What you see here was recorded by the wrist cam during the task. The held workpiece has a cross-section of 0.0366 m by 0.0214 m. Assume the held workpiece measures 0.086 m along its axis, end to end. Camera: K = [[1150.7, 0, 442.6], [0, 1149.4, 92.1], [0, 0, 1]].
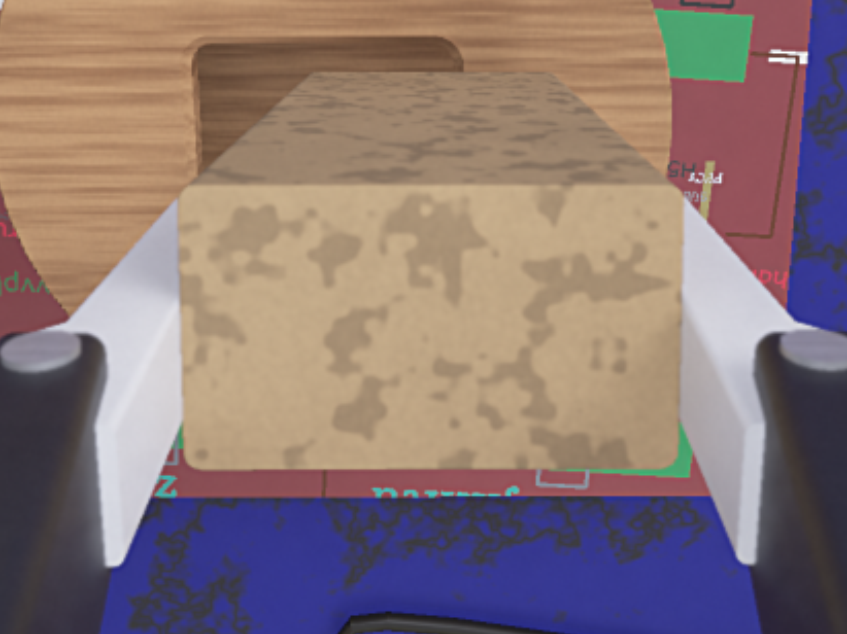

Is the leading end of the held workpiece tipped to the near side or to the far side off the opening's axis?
Far side

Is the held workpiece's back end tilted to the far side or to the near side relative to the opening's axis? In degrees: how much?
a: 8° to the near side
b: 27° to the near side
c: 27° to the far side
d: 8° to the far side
a

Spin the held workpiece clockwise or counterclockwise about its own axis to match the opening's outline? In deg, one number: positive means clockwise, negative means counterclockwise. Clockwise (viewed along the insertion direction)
0

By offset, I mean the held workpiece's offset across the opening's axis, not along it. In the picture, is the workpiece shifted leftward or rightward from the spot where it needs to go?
It's shifted rightward.

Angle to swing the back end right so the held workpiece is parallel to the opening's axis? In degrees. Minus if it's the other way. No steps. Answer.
1

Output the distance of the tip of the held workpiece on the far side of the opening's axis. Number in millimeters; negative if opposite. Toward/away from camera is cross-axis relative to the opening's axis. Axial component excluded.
-3

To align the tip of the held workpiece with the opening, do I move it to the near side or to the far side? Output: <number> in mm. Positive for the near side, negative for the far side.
-3
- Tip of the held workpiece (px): (431, 143)
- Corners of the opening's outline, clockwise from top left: (188, 45), (454, 45), (453, 203), (196, 203)
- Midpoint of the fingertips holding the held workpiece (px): (431, 243)
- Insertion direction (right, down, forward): [-0.01, -0.25, 0.97]
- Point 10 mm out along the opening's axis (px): (317, 144)
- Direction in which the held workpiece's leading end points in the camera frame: [-0.01, -0.11, 0.99]
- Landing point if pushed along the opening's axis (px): (431, 124)
